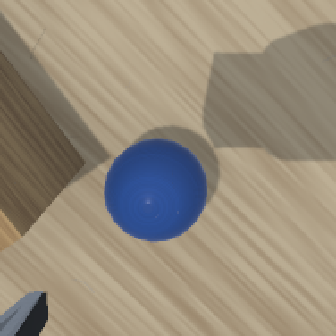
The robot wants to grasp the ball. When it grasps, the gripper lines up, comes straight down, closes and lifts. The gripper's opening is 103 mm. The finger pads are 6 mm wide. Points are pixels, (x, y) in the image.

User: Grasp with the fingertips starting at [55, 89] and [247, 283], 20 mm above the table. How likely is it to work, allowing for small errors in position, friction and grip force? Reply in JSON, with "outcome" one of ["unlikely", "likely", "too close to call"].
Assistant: {"outcome": "likely"}
